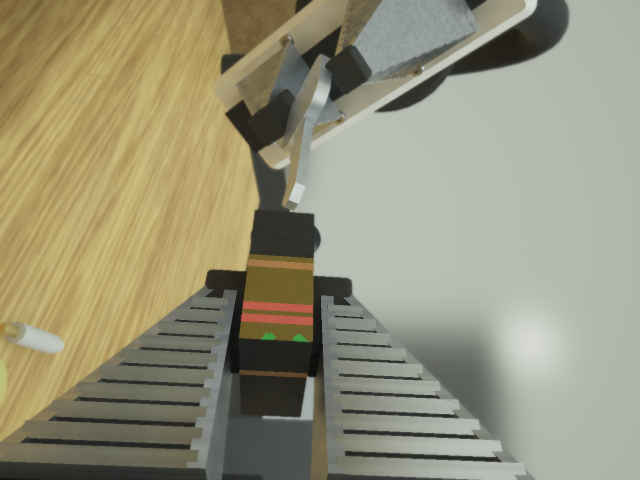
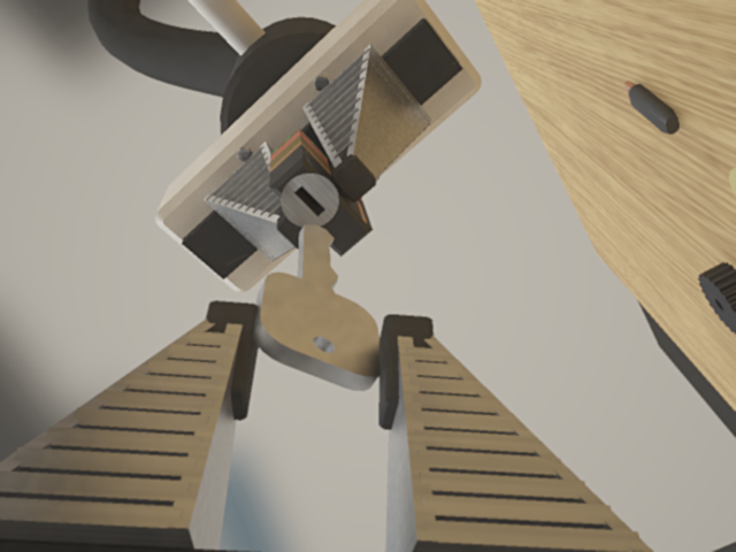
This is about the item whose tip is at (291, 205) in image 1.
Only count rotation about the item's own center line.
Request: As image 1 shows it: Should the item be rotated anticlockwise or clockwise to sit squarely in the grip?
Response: clockwise
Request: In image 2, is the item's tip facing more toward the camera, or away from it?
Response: away
